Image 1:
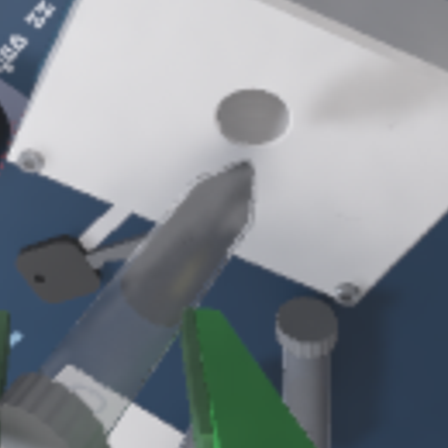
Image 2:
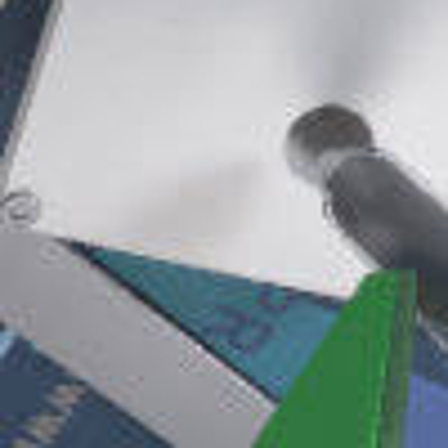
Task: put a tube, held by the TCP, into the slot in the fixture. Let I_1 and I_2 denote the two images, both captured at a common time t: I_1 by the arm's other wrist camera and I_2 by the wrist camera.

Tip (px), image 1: [249, 165]
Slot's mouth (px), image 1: [253, 119]
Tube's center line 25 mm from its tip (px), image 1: [195, 237]
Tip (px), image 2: [329, 157]
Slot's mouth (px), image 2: [328, 148]
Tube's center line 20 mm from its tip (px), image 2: [382, 209]
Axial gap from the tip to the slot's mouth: 11.3 mm
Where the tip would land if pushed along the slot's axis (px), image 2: [328, 128]
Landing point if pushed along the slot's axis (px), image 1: [251, 132]
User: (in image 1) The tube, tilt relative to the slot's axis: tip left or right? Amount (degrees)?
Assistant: 23° right
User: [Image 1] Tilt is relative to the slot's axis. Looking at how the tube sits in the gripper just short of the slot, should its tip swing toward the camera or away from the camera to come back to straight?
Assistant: Its tip should swing 3° toward the camera.
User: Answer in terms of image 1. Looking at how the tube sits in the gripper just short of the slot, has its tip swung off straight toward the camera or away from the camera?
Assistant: Its tip has swung 3° away from the camera.
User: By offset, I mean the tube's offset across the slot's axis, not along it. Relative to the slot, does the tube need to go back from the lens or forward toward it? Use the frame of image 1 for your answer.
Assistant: Forward toward the lens, 3.9 mm.
